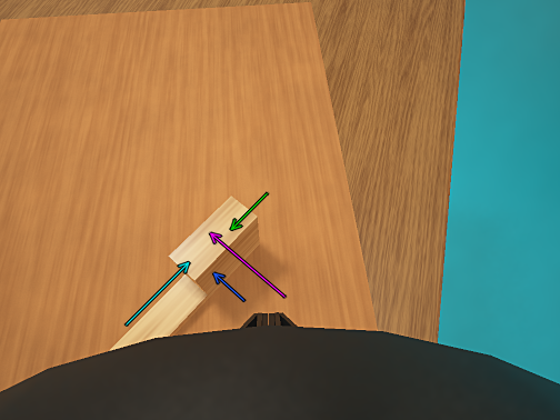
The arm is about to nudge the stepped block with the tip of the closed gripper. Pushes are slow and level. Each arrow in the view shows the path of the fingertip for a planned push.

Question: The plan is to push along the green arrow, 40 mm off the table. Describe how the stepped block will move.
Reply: It slides along with almost no turn.
